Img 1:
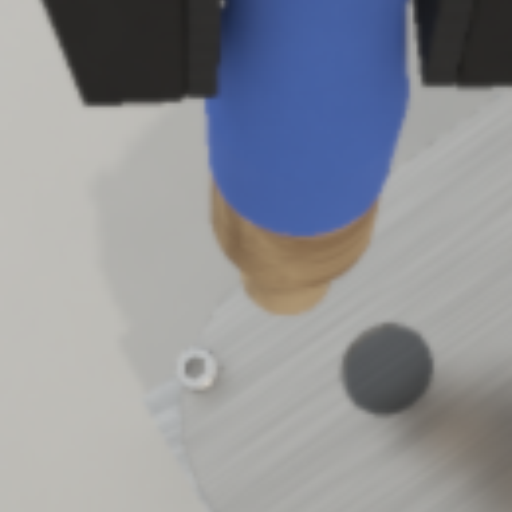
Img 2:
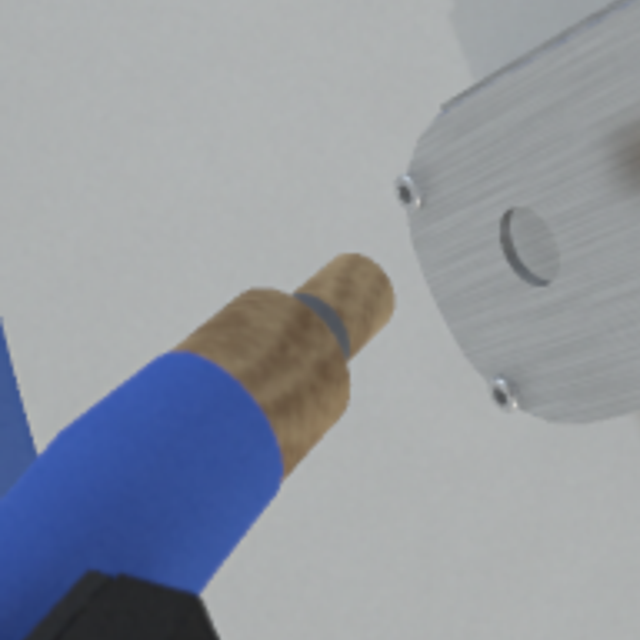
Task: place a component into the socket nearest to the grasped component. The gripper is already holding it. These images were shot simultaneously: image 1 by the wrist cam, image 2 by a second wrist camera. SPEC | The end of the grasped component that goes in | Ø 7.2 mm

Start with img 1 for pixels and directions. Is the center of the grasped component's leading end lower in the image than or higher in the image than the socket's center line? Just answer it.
higher

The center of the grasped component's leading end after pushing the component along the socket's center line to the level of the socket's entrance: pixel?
(355, 347)

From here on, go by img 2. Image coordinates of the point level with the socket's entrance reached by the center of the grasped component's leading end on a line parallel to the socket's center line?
(507, 218)

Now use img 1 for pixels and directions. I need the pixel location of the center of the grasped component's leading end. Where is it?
(285, 275)

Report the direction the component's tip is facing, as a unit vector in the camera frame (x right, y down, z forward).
[0.03, 0.46, 0.89]

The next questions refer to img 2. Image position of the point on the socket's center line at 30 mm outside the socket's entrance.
(281, 378)

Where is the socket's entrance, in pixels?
(528, 246)

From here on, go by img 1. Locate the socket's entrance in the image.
(386, 368)

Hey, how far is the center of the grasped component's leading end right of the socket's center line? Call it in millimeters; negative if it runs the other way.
-3

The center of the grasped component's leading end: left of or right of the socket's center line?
left

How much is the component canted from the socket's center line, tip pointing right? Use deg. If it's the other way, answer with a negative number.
-21

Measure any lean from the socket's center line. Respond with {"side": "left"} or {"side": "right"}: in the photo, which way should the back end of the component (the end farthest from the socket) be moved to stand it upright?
{"side": "left"}

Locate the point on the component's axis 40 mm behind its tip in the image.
(311, 42)

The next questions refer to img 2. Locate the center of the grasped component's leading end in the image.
(361, 289)

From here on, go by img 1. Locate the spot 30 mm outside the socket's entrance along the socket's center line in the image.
(271, 247)
